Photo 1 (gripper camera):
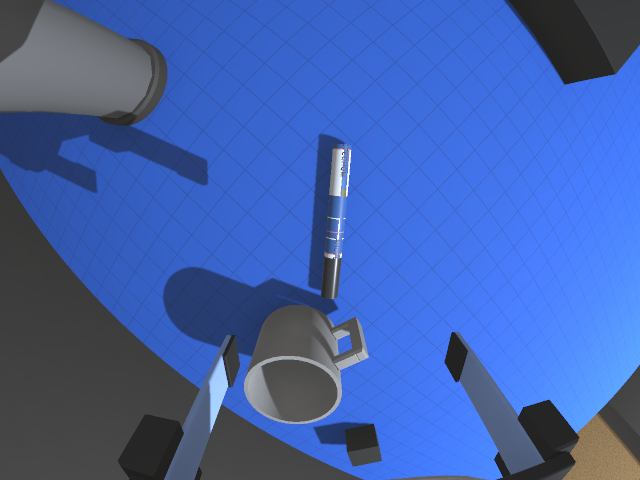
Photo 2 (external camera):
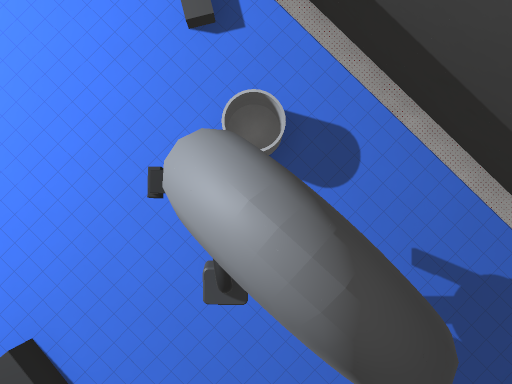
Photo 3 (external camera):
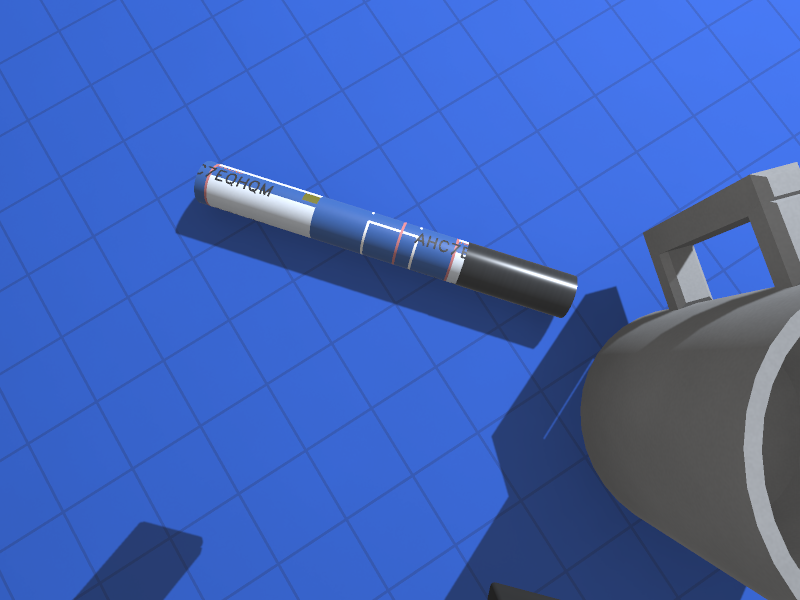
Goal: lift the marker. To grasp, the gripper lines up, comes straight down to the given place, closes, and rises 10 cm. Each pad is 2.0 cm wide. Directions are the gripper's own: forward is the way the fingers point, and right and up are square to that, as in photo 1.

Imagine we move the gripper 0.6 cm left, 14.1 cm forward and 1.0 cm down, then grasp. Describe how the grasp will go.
It's held firmly, and lifts cleanly.

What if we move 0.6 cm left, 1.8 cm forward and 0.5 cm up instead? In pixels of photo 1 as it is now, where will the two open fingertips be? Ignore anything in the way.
[234, 323] and [428, 322]

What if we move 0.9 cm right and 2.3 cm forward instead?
[262, 328] and [447, 324]
